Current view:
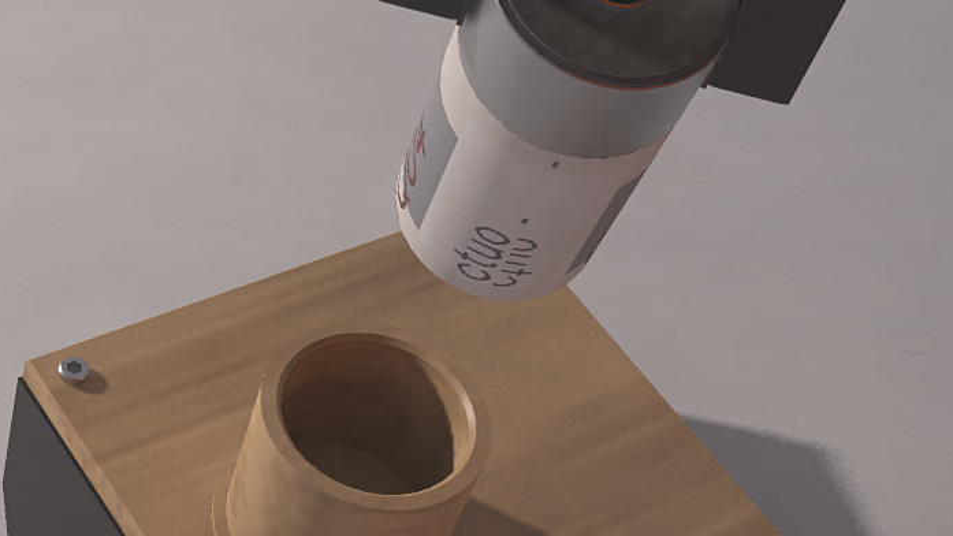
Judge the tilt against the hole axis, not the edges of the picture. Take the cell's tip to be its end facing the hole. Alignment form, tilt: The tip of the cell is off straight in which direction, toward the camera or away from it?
The tip is off straight by 17° away from the camera.

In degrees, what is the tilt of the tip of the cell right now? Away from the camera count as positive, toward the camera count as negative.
+17°

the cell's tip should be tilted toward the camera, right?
yes

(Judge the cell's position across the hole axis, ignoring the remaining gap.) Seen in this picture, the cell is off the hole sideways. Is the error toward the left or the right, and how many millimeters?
Toward the right, 5 mm
